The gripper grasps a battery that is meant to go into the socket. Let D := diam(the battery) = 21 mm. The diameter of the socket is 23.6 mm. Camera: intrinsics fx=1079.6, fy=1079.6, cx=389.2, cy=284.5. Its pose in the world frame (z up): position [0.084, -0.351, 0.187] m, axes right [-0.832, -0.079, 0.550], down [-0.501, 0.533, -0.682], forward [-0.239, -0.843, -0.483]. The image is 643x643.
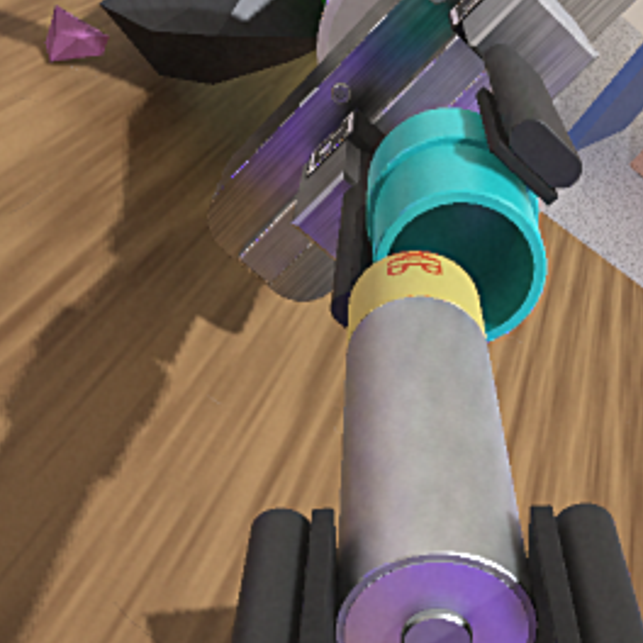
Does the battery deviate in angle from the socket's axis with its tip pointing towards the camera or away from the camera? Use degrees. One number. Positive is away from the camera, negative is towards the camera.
-1

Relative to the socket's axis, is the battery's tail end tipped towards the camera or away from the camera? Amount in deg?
away, 1°

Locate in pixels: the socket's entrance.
(459, 272)

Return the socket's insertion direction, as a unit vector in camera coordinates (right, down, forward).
[0.00, -0.43, 0.90]

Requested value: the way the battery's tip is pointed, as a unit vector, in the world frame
[0.03, -0.99, -0.13]

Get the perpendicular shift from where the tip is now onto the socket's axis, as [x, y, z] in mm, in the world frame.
[-2.4, -1.3, 9.2]

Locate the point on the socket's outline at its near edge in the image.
(454, 202)

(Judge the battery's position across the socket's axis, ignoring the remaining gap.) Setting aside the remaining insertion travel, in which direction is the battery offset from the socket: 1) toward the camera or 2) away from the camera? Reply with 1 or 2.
2

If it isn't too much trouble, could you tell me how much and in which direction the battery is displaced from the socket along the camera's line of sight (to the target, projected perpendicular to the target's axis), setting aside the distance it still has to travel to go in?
5.7 mm away from the camera

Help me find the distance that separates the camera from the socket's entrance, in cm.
17.1 cm

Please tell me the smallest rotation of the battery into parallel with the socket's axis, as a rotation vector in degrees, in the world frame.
[1, 0, -1]

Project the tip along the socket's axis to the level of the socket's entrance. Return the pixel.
(414, 308)

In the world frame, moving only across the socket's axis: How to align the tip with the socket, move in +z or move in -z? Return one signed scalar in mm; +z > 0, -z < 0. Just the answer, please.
9.2

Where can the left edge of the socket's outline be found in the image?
(385, 278)

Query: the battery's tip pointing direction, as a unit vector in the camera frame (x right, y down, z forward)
[-0.01, -0.45, 0.89]

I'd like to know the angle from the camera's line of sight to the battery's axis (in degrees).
28°

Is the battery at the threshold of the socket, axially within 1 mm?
yes

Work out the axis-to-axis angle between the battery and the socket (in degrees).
2°
